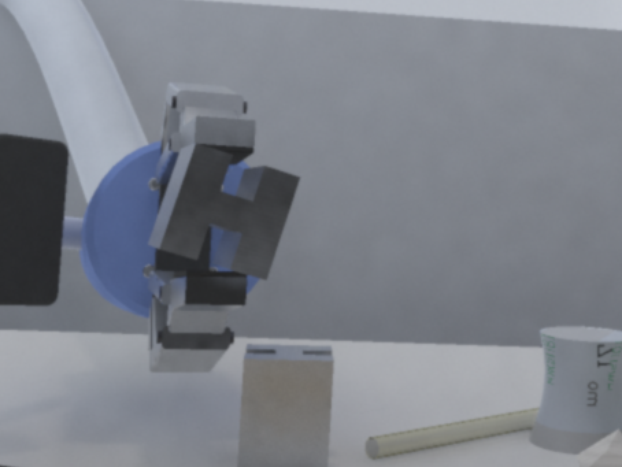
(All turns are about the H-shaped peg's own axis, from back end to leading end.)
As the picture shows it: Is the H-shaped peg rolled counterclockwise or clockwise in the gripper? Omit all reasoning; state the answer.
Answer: Clockwise
